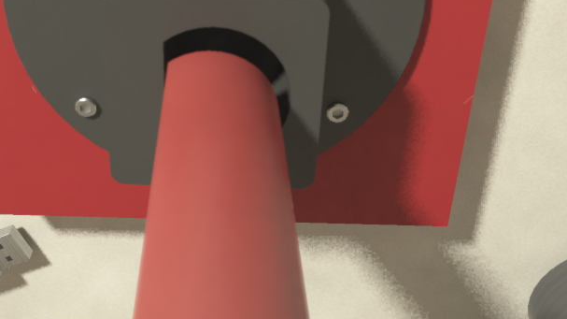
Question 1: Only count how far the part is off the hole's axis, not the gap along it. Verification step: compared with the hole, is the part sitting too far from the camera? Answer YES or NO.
YES

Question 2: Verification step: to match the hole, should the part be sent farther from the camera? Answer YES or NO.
NO

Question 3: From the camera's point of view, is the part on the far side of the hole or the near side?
The far side
